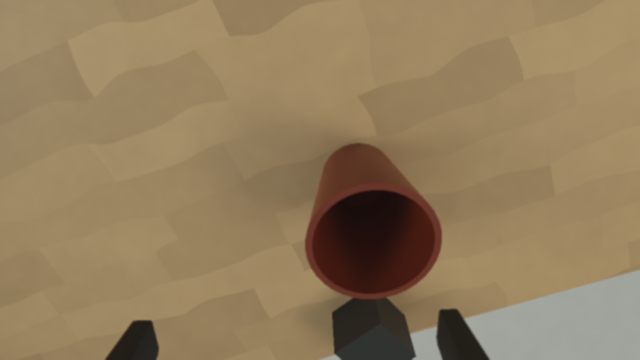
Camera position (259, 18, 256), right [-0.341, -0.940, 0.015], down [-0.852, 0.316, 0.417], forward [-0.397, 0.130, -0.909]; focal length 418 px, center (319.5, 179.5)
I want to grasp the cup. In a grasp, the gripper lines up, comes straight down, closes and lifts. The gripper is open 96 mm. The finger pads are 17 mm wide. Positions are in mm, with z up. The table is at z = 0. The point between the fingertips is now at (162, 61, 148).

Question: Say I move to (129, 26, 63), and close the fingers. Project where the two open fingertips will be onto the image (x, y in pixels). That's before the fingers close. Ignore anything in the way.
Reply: (295, 244) and (471, 237)

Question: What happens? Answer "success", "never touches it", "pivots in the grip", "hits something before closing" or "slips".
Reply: success

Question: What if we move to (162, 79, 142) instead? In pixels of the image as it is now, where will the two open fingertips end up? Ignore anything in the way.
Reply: (115, 335) and (381, 326)

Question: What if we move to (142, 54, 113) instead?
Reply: (219, 302) and (441, 294)
